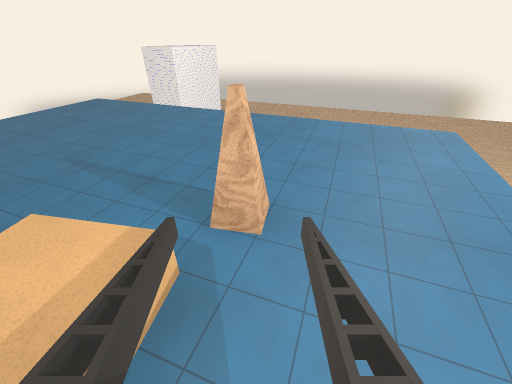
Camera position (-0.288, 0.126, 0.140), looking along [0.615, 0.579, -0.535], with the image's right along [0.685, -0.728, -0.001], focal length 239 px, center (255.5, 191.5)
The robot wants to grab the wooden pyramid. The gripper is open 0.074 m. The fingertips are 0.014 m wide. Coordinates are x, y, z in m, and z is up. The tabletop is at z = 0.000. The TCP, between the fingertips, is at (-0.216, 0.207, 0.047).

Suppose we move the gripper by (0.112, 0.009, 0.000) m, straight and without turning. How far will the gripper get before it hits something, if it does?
About 0.068 m
